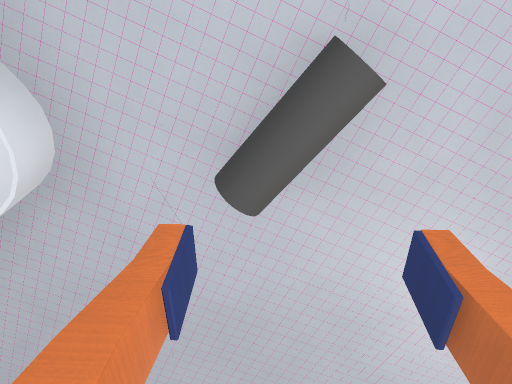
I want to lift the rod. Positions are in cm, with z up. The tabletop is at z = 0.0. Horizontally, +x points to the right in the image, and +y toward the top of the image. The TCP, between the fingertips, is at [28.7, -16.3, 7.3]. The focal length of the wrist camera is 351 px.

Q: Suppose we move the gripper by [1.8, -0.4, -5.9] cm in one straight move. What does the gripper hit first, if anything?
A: The rod
